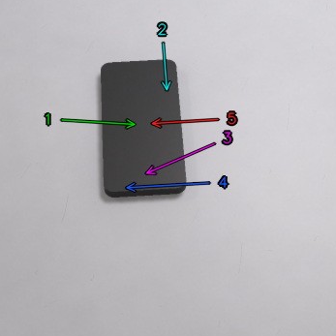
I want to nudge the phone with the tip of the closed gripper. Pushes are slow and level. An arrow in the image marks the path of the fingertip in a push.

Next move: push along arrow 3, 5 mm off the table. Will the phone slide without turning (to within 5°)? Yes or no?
No
